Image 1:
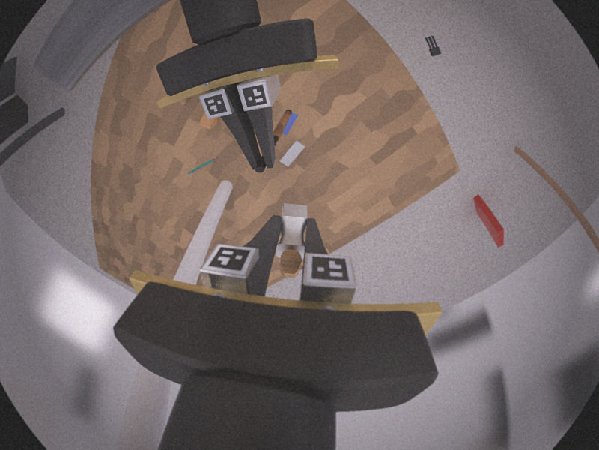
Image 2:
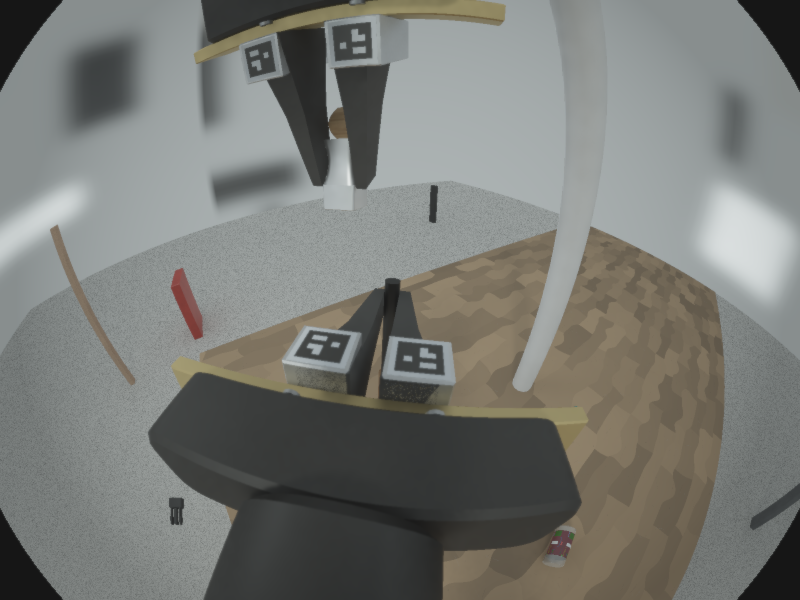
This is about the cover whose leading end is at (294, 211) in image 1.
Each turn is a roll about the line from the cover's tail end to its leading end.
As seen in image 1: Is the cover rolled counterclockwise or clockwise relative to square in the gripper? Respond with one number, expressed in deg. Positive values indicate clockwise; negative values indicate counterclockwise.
+5

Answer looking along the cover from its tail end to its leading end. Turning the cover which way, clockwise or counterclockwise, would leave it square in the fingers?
counterclockwise

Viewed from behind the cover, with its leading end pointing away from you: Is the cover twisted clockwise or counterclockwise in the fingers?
clockwise
